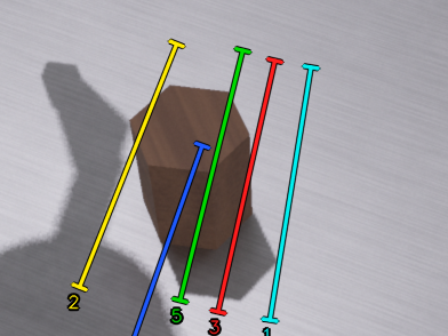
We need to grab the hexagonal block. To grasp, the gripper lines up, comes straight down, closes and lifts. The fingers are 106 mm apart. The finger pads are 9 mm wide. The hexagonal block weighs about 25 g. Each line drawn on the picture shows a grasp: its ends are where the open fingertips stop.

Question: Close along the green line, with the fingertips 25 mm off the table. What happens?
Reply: It's held firmly, and lifts cleanly.
